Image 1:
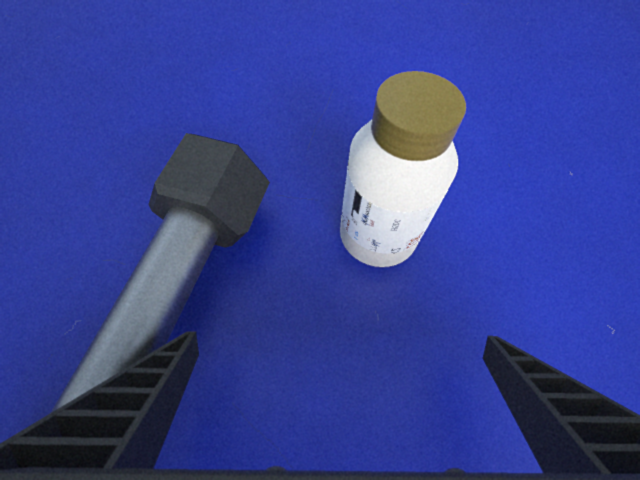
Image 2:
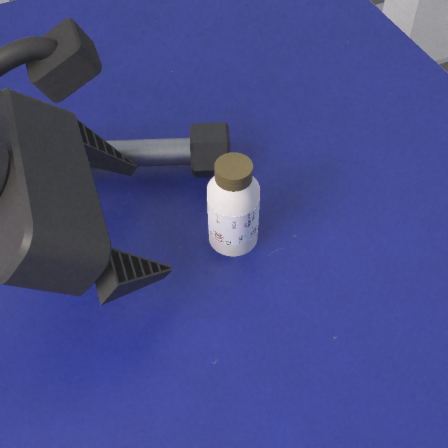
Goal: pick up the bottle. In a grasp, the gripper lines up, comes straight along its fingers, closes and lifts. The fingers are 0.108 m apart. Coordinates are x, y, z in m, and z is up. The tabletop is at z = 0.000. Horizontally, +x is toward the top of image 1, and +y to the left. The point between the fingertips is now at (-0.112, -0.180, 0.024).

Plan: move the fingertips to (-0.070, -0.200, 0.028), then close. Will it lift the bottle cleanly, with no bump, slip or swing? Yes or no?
No

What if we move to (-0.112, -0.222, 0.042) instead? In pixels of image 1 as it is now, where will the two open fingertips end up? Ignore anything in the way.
(310, 331) and (632, 336)

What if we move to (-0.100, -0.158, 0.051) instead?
(112, 288) and (445, 293)

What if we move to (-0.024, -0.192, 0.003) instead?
(257, 187) and (457, 190)

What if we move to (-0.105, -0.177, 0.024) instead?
(192, 324) and (473, 328)

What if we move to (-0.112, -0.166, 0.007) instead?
(175, 352) and (434, 355)

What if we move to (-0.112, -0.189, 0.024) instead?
(221, 343) and (508, 347)

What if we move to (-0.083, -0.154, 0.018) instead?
(151, 277) and (405, 281)
